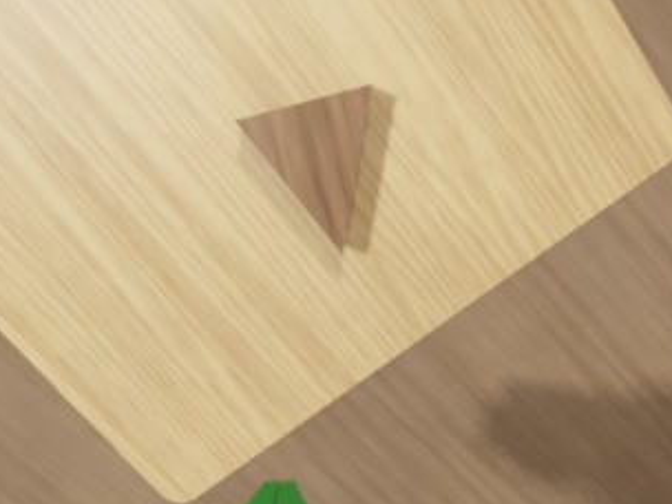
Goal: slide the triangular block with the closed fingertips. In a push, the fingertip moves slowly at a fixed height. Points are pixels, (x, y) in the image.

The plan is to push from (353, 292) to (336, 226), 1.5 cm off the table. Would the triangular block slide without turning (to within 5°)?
Yes.
